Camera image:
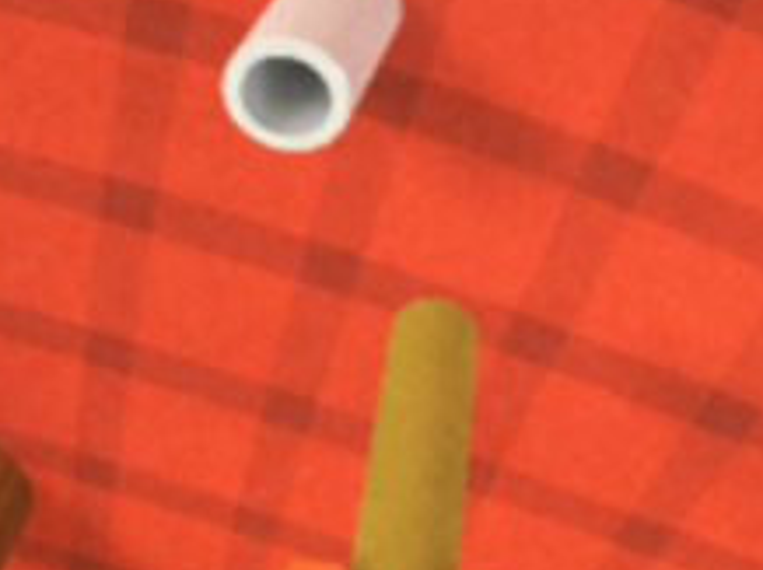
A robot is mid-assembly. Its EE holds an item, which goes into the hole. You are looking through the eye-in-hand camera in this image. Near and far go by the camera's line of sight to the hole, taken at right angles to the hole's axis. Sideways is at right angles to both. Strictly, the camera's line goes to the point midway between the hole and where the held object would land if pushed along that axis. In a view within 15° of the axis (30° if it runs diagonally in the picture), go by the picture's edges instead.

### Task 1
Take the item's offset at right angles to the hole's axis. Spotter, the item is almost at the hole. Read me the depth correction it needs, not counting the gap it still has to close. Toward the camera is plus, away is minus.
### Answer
+16.4 mm
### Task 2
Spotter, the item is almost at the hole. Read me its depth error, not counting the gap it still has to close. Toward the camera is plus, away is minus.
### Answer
-16.4 mm
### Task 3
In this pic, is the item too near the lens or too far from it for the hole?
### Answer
Too far
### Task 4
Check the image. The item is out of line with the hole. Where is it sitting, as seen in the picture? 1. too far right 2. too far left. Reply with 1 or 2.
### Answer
1
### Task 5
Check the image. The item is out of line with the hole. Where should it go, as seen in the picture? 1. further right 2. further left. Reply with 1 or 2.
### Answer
2
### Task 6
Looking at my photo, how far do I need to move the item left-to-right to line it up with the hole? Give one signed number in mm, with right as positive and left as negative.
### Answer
-24.7 mm
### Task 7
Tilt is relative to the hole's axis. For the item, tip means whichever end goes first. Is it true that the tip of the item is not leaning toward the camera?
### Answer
Yes
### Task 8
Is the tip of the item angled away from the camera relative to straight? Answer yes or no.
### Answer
yes
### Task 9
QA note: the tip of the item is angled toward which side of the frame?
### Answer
Left
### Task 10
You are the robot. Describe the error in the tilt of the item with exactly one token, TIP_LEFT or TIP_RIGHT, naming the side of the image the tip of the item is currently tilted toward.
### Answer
TIP_LEFT
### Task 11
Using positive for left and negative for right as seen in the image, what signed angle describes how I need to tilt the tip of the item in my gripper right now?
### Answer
-5°
